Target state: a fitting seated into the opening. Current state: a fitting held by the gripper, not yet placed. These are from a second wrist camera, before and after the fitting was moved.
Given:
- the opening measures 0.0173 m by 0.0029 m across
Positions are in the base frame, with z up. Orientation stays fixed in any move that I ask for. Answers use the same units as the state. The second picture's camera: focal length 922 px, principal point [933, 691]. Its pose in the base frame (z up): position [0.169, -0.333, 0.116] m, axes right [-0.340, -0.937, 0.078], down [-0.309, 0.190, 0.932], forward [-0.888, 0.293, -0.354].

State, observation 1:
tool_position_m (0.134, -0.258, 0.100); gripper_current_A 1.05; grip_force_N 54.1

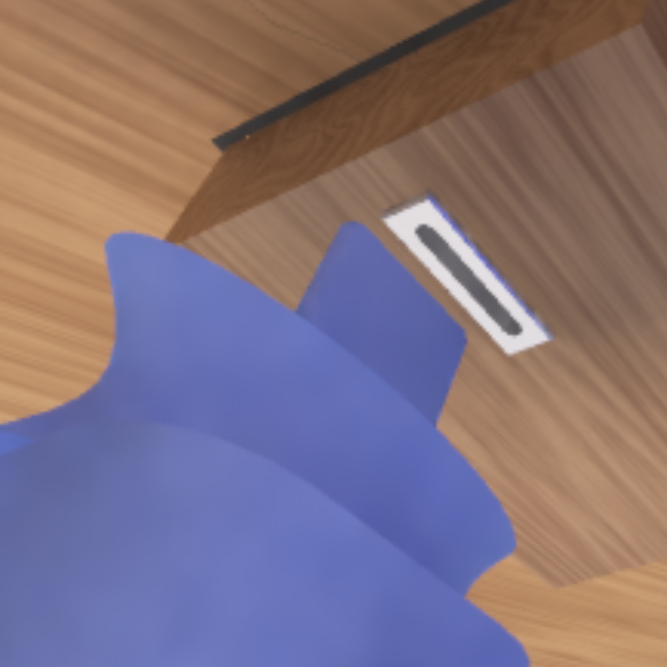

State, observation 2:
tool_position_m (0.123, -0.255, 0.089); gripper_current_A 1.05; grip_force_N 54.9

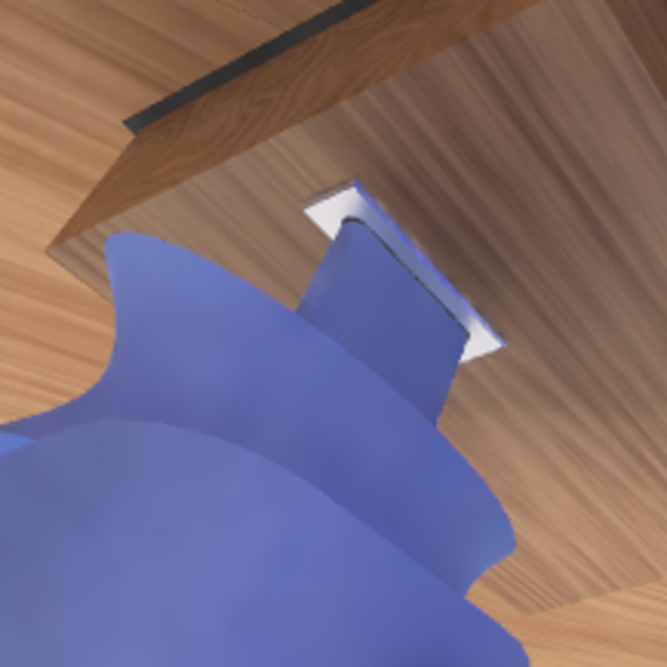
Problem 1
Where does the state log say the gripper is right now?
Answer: (0.123, -0.255, 0.089)

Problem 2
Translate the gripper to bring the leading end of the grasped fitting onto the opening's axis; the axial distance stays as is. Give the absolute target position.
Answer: (0.123, -0.255, 0.089)

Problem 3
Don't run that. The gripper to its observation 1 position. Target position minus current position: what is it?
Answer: (0.011, -0.003, 0.011)
